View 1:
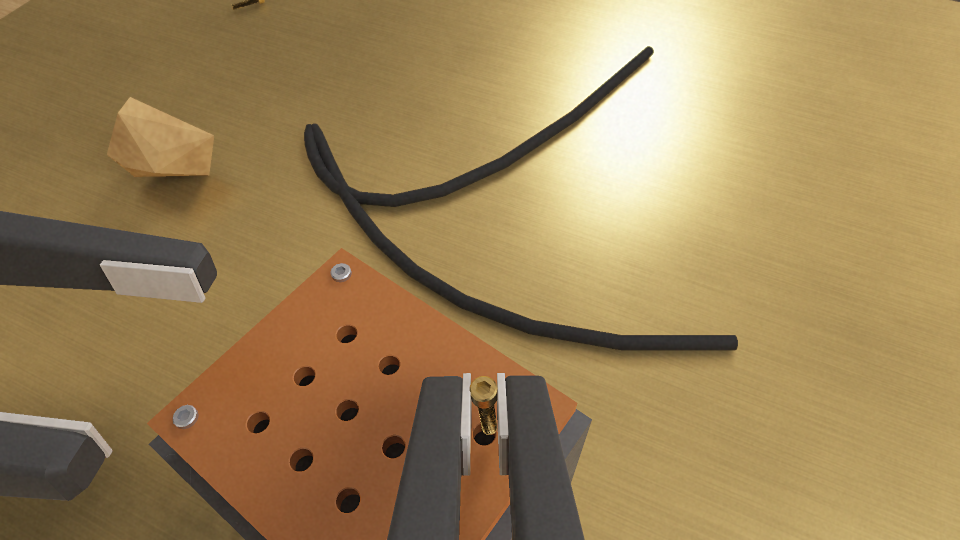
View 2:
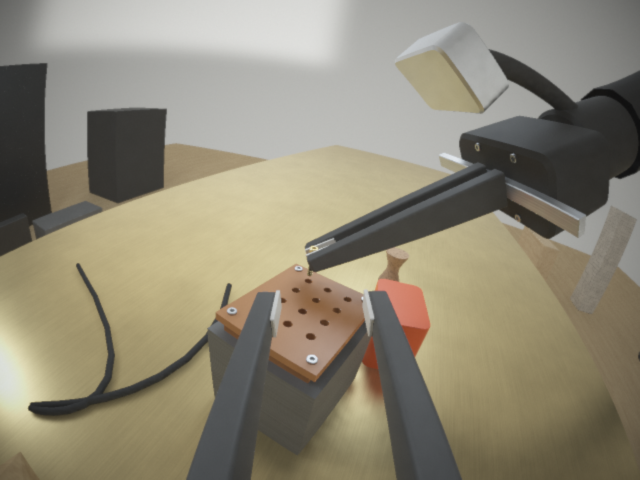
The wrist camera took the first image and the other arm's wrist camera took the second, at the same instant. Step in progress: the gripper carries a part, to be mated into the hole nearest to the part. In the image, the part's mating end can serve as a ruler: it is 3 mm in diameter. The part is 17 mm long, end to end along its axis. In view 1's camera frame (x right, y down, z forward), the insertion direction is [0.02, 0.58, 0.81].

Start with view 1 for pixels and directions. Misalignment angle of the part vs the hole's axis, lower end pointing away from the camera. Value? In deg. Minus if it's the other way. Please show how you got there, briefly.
If it were straight, the part would be seen about 21° from end-on
It's seen about 22° from end-on
Its tail end leans 22 - 21 = 1° further from the camera, so its lower end points nearer to the camera
Answer: -1
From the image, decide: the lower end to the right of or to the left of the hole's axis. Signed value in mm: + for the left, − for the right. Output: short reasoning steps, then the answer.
Lower end at [489, 427], hole at [484, 434]
Gap along the axis ≈ 3.3 mm
Pushed straight in, it lands at [489, 434]
Its miss has a component of 5.6 px to the right
Scale that way ≈ 5.19 px/mm
Offset = 5.6 / 5.19 = 1.1 mm
Answer: -1.1
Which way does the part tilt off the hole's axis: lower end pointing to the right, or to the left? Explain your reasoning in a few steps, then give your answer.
Lower end at [489, 427]
10 mm back along its center line: [486, 406]
If it were straight, that would be at [488, 406]
The difference has a component of 2.9 px to the left
At about 5.72 px/mm, that's 2.9 / 5.72 = 0.5 mm
Its tail end leans asin(0.5 / 10) = 3° that way, so its lower end points to the right
Answer: Right
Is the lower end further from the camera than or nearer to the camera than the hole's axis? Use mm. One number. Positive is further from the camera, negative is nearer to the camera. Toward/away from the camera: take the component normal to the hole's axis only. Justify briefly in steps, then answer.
View 1: lower end at [489, 427], hole at [484, 434]
View 2: lower end at [309, 274], hole at [308, 281]
Let g be the gap along the axis, d the offset away from view 1's camera, and s the offset to the right in view 1
s ≈ 1.1 mm
In view 1 it looks 1.1 mm out along the axis: 0.35 g + 0.94 d - 0.01 s = 1.1
In view 2 it looks 3.4 mm out along the axis: 0.84 g - 0.11 d + 0.53 s = 3.4
Solving: g = 3.3 mm, d = -0.1 mm
Answer: -0.1
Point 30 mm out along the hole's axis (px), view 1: [480, 362]
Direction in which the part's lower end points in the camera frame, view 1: [0.07, 0.59, 0.80]
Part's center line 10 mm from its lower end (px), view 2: [312, 259]
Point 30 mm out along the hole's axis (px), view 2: [317, 232]
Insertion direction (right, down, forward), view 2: [-0.17, 0.89, 0.41]
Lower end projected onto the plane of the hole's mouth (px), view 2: [308, 279]
